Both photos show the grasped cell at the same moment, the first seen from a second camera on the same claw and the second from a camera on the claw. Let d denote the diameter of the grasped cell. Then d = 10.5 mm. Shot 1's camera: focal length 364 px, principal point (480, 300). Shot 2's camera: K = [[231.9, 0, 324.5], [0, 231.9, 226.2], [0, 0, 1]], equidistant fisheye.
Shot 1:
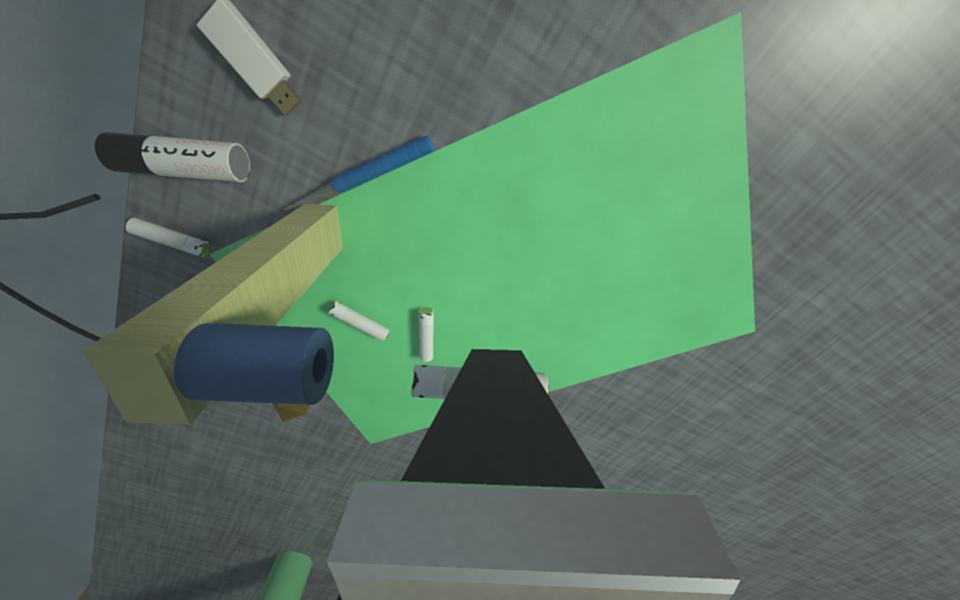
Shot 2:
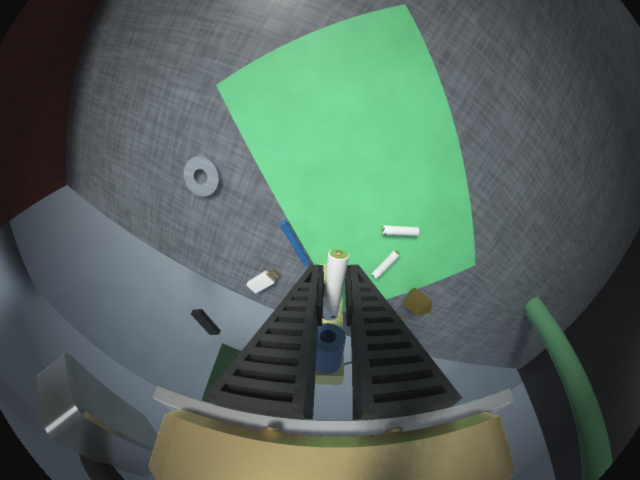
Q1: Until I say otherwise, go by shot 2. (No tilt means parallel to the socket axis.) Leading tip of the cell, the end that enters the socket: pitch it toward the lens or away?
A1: Away
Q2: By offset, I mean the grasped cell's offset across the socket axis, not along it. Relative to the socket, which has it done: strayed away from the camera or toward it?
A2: toward
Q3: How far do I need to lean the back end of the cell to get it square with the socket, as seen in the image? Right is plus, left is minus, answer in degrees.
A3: -5°
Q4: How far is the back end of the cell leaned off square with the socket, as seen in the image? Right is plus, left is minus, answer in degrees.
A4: 5°
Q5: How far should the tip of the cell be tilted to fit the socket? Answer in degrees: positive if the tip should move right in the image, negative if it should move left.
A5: +5°
